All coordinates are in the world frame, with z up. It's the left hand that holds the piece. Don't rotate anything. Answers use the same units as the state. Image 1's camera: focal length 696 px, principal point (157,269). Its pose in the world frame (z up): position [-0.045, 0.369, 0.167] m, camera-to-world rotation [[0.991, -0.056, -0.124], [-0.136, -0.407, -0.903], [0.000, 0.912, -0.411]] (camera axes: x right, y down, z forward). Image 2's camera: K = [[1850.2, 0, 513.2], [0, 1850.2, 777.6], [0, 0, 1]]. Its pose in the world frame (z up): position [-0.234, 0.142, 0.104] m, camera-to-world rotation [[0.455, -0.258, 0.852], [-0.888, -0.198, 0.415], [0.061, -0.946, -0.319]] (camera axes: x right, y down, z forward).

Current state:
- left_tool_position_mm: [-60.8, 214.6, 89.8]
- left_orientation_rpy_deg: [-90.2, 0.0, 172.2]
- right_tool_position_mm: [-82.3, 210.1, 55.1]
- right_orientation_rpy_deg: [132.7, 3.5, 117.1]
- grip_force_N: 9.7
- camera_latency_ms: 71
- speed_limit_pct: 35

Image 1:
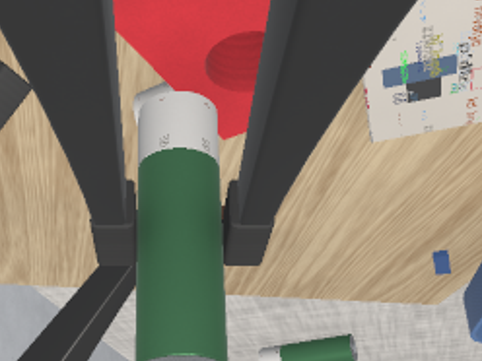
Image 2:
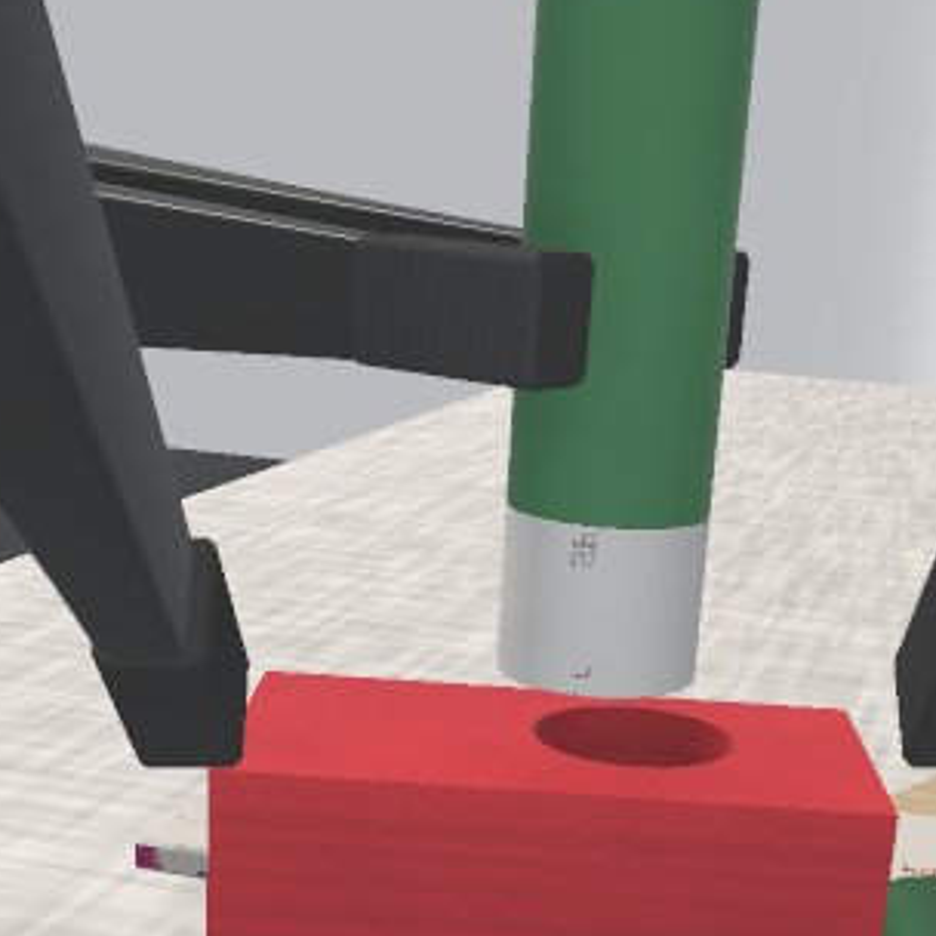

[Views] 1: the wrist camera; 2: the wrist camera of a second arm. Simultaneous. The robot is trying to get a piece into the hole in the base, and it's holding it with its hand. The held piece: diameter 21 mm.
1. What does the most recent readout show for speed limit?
35%
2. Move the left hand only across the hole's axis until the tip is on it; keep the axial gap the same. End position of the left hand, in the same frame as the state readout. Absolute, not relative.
[-41.1, 217.7, 89.8]
